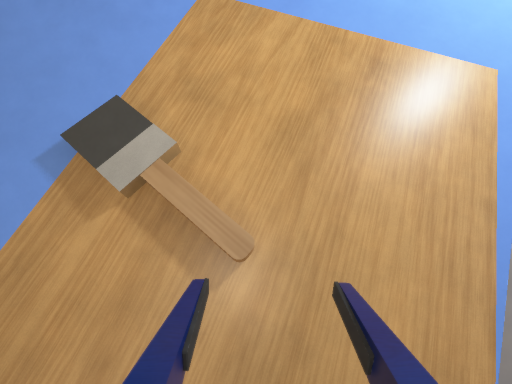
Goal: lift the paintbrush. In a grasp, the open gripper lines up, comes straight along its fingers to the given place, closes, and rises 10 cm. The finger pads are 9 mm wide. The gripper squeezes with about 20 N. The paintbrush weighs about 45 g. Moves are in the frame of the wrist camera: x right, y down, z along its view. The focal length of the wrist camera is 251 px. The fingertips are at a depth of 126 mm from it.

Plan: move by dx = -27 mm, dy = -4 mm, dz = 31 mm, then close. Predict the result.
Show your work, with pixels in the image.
Open fingertips: [175, 260] and [274, 262]
Their height above the table: 8 mm
Way in: clear.
The fingers overlap it by 2 mm from their tips.
They only catch its edge, so the first finger pushes it aside.
Answer: A finger catches its edge, and pushes it aside.
